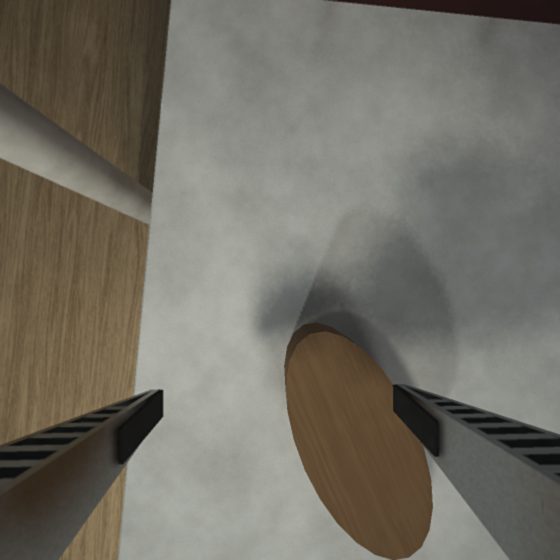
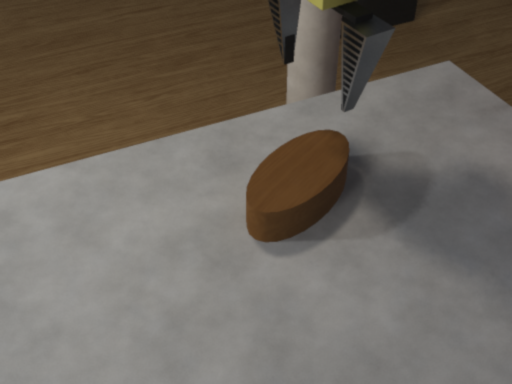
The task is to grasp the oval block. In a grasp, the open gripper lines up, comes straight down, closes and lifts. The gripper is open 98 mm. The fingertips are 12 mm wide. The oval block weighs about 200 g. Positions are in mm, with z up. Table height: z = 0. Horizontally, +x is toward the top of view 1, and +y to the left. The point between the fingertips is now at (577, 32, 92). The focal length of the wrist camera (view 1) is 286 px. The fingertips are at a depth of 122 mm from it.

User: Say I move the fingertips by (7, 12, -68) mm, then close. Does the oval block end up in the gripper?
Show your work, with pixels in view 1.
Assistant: Open fingertips: (186, 349) and (333, 346)
Their height above the table: 24 mm
Way in: a finger hits the oval block at (339, 360).
Answer: No.
